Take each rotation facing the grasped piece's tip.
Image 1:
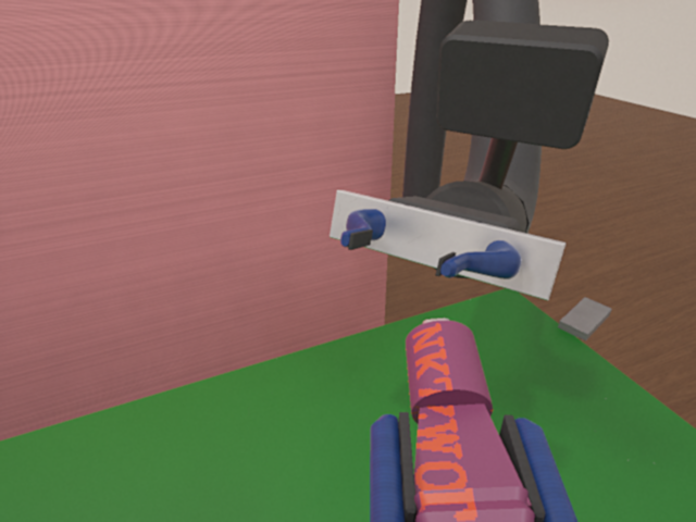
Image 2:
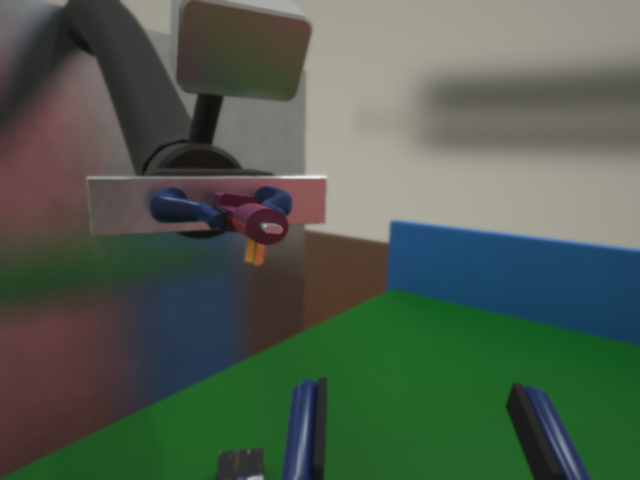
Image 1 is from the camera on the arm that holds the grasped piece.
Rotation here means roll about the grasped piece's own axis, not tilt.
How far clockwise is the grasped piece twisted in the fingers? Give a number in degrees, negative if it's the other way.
8
